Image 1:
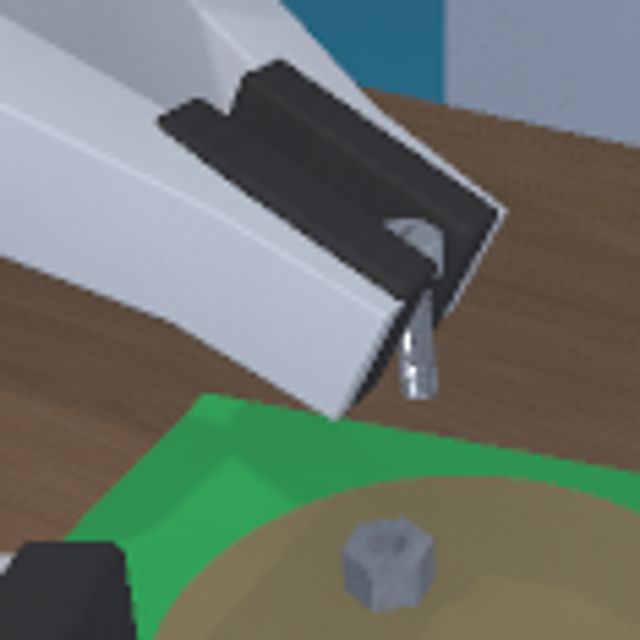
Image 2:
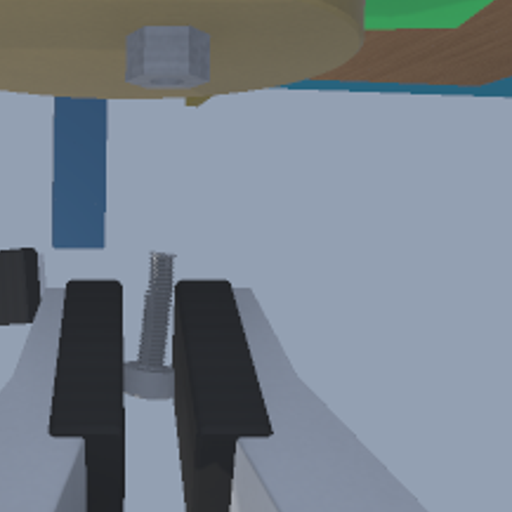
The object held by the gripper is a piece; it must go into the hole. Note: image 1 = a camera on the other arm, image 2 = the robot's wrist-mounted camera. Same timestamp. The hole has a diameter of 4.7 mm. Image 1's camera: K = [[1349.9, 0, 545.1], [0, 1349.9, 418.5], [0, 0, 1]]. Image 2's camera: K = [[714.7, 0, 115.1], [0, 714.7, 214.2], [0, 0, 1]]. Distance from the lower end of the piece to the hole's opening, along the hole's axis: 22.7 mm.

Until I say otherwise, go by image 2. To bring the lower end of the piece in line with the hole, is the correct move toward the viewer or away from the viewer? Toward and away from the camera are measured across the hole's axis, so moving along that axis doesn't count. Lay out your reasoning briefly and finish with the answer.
Image 2: tip at (163, 253), hole at (167, 81)
Image 1: tip at (420, 390), hole at (388, 543)
Let g be the gap along the axis, d the offset away from image 2's camera, and s the offset to the right in image 2
s ≈ -0.1 mm
In image 2 it looks 23.2 mm out along the axis: 0.98 g + 0.2 d = 23.2
In image 1 it looks 4.3 mm across the axis (right is positive): 0.9 d + 0.43 s = 4.3
Solving: g = 22.7 mm, d = 4.8 mm
=> toward

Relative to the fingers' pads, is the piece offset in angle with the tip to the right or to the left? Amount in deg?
right, 7°

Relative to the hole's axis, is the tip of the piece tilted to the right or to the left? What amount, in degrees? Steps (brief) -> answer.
Tip at (163, 253)
10 mm back along its center line: (155, 325)
If it were straight, that would be at (162, 325)
The difference has a component of 7.5 px to the left
At about 7.29 px/mm, that's 7.5 / 7.29 = 1.0 mm
Its back end leans asin(1.0 / 10) = 6° that way, so its tip points to the right
=> right, 6°

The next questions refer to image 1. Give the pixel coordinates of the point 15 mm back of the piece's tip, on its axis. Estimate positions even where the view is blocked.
(407, 273)

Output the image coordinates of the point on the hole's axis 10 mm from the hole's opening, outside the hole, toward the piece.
(384, 475)

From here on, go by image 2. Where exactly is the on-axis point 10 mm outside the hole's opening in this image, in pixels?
(166, 157)

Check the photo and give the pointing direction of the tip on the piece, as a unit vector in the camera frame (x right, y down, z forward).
[0.12, -0.99, 0.03]

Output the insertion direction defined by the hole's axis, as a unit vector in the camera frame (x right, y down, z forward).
[0.02, -1.00, 0.01]

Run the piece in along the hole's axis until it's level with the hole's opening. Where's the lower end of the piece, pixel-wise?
(166, 88)

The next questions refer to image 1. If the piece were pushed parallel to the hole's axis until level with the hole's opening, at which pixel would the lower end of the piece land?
(424, 553)
